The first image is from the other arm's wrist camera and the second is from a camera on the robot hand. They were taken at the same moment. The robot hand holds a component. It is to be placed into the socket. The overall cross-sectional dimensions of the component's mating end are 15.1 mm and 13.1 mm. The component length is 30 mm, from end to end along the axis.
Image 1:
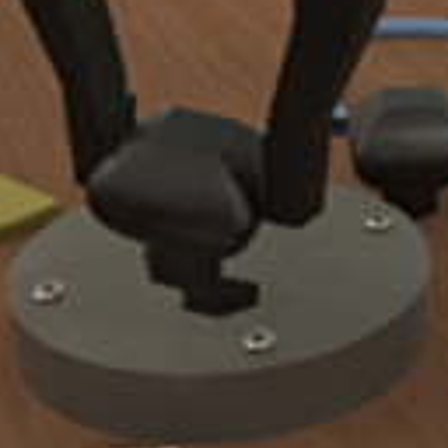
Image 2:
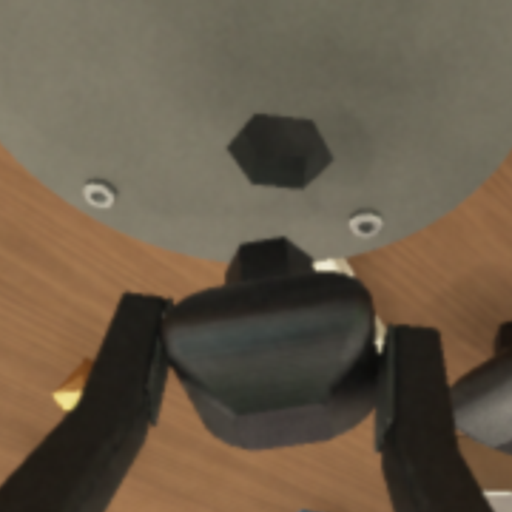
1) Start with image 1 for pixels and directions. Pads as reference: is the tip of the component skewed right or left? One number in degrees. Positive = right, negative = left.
-10

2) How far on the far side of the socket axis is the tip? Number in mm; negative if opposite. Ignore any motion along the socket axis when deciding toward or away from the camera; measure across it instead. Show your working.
Image 1: tip at (181, 270), socket at (220, 296)
Image 2: tip at (268, 263), socket at (280, 153)
Let g be the gap along the axis, d the offset away from image 1's camera, and s the offset to the right in image 1
s ≈ -7.0 mm
In image 1 it looks 5.4 mm out along the axis: 0.87 g + 0.49 d + 0.01 s = 5.4
In image 2 it looks 17.8 mm out along the axis: 0.69 g - 0.59 d - 0.42 s = 17.8
Solving: g = 12.3 mm, d = -10.8 mm
Answer: -10.8

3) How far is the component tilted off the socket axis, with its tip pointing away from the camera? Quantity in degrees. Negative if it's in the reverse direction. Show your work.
If it were straight, the component would be seen about 62° from end-on
It's seen about 57° from end-on
Its back end leans 62 - 57 = 5° towards the camera, so its tip points away from the camera
Answer: +5

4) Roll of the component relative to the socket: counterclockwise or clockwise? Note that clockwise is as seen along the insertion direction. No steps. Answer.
counterclockwise
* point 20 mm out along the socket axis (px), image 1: (214, 205)
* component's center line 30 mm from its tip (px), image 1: (198, 129)
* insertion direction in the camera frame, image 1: [-0.01, 0.92, 0.38]
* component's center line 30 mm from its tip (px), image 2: (284, 426)
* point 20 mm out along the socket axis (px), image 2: (267, 250)
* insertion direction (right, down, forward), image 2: [0.11, -0.84, 0.53]
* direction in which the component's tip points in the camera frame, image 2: [-0.07, -0.84, 0.54]
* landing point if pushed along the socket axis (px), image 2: (275, 208)
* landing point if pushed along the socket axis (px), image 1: (185, 327)
